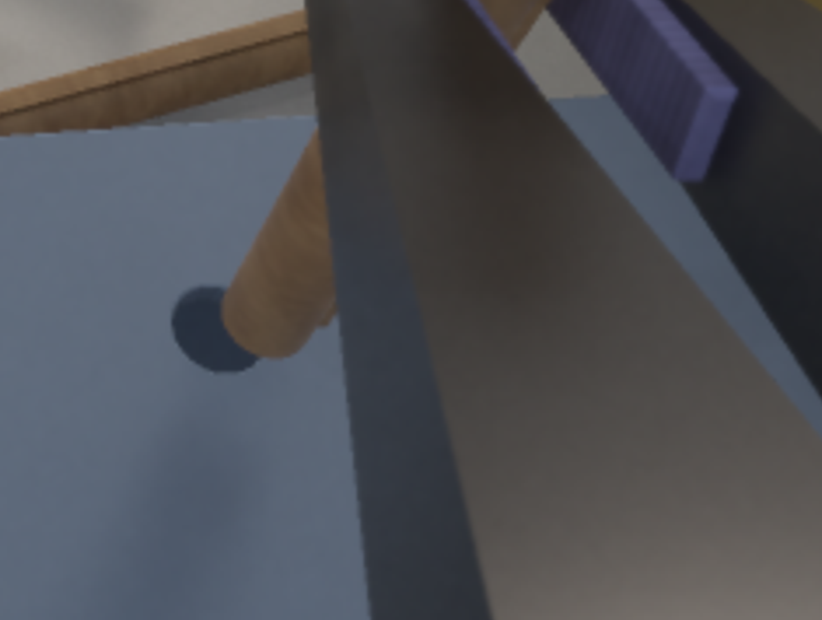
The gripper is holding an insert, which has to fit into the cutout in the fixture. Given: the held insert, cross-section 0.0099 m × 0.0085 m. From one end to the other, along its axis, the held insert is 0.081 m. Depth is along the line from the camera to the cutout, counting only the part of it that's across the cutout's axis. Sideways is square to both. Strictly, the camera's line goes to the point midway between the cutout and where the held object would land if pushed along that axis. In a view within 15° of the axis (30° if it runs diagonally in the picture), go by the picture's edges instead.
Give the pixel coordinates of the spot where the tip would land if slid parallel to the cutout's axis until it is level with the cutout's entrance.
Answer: (247,346)
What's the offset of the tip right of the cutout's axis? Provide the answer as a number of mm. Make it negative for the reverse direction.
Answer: +3.1
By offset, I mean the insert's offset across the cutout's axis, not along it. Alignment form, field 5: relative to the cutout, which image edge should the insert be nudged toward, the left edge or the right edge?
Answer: Left edge
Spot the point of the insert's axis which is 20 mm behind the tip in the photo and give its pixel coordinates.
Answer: (325,219)
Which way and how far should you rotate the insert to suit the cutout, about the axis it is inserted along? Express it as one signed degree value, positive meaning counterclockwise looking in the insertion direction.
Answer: +4°
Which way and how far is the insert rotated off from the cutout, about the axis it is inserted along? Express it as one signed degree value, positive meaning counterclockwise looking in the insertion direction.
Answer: -4°
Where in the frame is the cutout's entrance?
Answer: (219,328)
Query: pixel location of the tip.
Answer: (266,316)
